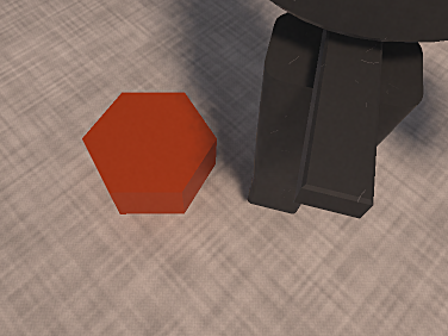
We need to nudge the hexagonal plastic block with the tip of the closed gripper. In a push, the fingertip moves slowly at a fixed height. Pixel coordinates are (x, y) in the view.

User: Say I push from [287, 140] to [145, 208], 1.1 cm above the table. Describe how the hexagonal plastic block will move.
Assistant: It slides, and turns clockwise by about 50° (seen from above).
